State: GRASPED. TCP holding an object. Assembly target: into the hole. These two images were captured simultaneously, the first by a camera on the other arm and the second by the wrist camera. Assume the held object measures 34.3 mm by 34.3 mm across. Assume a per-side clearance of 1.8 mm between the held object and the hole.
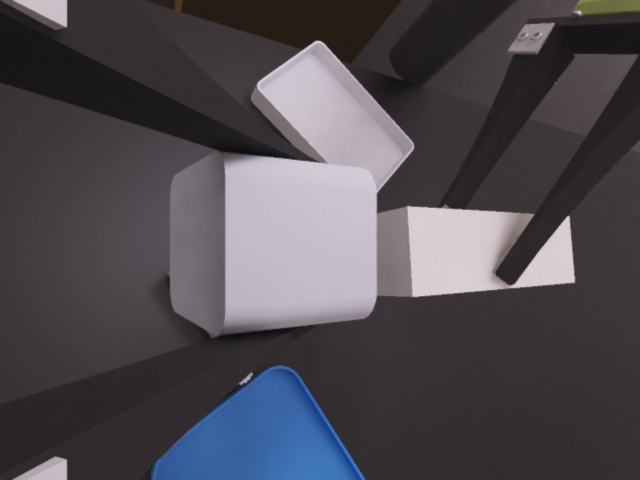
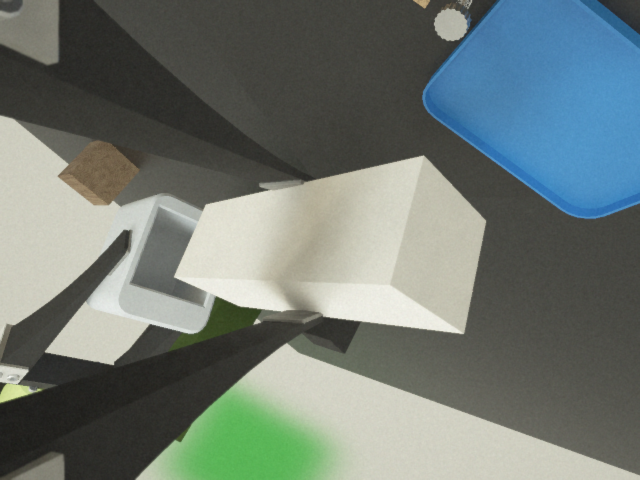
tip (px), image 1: [381, 254]
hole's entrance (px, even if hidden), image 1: [321, 242]
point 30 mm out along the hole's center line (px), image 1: [384, 242]
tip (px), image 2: [223, 256]
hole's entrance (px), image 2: [183, 257]
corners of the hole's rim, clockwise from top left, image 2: [160, 206], [226, 236], [204, 305], [131, 282]
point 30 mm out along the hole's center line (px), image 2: [213, 256]
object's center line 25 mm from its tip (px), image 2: [254, 255]
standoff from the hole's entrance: 30 mm
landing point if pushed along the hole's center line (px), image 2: [192, 257]
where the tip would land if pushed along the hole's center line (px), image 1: [319, 255]
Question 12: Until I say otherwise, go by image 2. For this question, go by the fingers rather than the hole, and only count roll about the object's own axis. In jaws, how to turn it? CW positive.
-26°
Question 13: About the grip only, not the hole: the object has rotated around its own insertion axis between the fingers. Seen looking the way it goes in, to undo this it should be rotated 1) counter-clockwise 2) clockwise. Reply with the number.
1
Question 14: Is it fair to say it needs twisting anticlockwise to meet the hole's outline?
Yes
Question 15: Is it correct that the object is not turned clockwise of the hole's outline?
No
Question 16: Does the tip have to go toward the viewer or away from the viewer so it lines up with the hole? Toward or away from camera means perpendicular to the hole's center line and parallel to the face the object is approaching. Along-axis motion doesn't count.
toward
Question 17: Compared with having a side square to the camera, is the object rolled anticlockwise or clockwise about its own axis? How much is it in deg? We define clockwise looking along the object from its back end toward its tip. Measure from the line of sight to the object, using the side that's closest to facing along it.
27° clockwise
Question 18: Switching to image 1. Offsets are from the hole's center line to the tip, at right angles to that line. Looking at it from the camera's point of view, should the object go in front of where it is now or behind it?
front
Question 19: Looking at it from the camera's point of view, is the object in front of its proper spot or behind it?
behind
